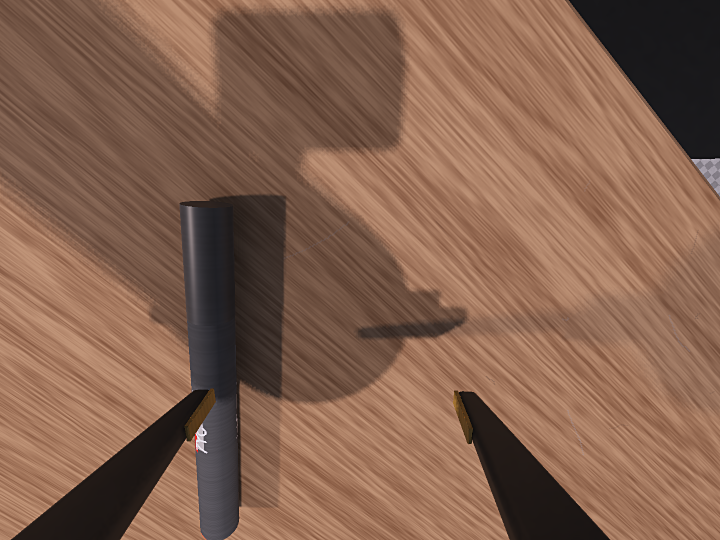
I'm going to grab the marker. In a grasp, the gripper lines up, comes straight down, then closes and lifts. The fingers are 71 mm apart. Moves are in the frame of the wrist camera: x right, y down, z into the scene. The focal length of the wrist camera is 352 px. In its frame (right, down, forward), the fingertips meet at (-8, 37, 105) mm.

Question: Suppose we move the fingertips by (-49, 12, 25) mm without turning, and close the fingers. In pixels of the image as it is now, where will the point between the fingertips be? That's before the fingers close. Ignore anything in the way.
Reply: (206, 402)

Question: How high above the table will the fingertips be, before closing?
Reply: 14 mm

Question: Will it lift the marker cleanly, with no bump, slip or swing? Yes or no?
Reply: No
